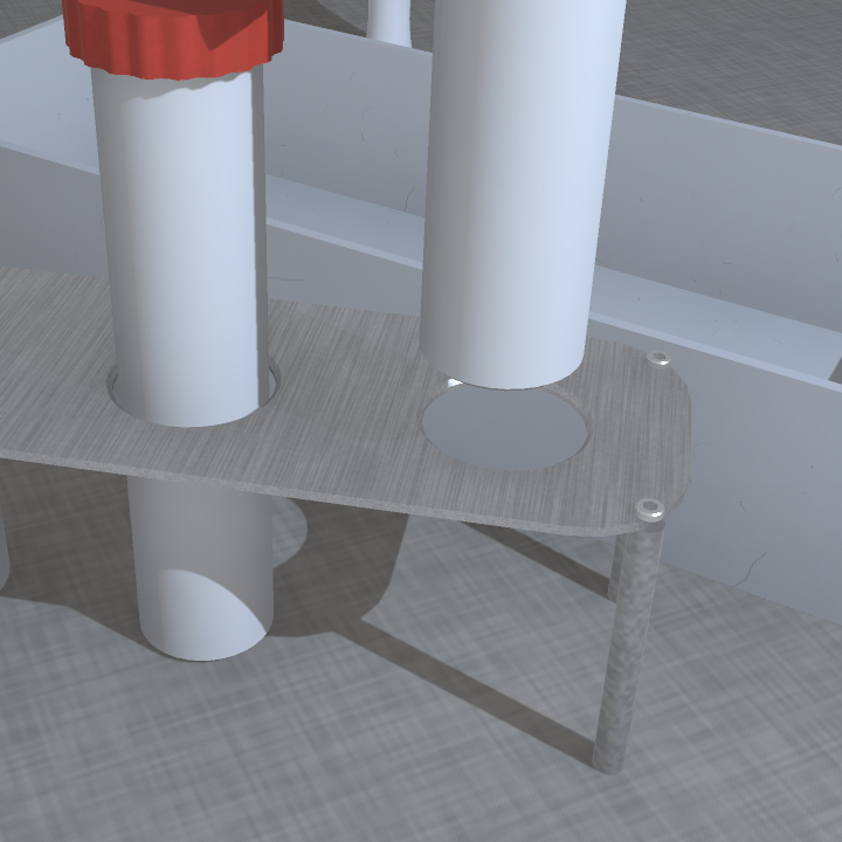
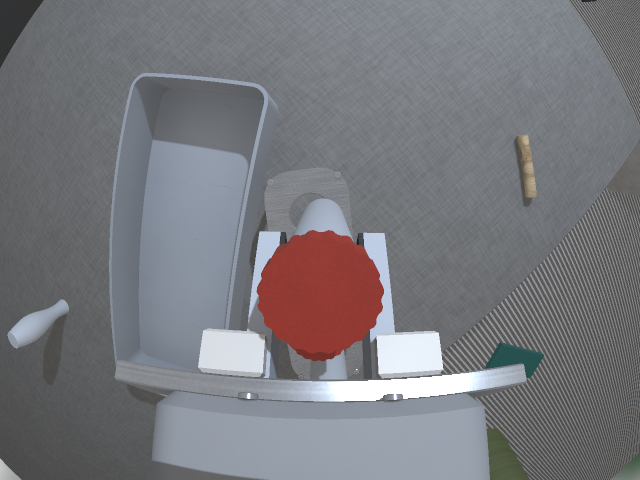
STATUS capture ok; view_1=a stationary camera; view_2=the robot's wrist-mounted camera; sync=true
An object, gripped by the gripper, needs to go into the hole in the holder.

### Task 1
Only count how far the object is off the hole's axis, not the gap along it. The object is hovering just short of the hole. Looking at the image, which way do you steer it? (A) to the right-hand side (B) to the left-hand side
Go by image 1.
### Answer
A
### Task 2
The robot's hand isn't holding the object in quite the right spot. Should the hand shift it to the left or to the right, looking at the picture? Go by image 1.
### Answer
It should shift it to the right.
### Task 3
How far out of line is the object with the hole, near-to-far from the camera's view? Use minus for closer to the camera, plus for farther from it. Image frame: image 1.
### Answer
-7 mm
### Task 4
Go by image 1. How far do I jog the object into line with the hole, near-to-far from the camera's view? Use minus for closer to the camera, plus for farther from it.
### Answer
+7 mm
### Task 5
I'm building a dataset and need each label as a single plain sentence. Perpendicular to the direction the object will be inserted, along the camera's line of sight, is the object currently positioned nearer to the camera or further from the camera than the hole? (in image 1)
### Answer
It is positioned nearer to the camera.
